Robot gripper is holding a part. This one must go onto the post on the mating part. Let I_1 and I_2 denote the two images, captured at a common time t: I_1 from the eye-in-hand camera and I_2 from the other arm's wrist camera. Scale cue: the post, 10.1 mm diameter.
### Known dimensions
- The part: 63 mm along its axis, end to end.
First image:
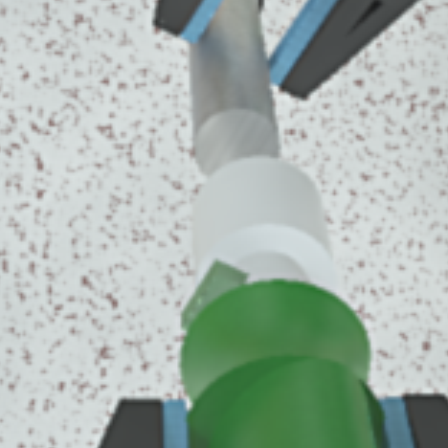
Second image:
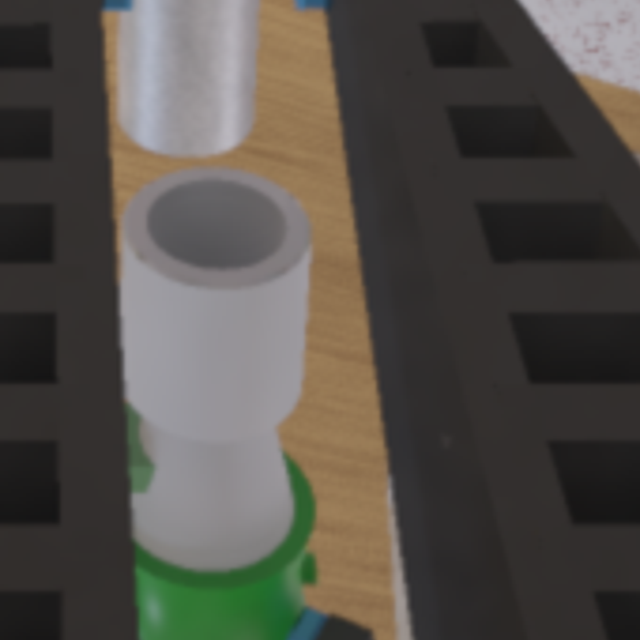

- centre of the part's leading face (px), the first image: (257, 215)
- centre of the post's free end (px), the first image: (237, 148)
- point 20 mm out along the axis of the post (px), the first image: (246, 233)
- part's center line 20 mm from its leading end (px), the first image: (268, 310)
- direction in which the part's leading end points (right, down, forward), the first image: [-0.01, -0.55, 0.83]
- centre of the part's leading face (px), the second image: (216, 223)
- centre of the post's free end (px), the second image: (185, 115)
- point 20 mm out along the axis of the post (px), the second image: (179, 323)
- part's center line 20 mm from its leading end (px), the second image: (208, 418)
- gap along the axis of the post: 11 mm
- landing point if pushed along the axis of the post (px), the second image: (221, 104)
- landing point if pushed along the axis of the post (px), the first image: (251, 168)
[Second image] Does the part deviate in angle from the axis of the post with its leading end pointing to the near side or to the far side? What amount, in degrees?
0°
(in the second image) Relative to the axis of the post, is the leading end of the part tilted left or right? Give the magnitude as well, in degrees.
0°
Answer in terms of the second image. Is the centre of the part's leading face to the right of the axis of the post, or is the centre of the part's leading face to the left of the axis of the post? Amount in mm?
3 mm right
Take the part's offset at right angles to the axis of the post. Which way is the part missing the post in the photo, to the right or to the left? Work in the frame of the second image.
It's missing it to the right.
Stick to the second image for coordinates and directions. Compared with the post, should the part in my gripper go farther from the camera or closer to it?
It should go closer to the camera.
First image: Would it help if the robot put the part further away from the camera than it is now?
No
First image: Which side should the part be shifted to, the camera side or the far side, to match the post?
The camera side, 3 mm.
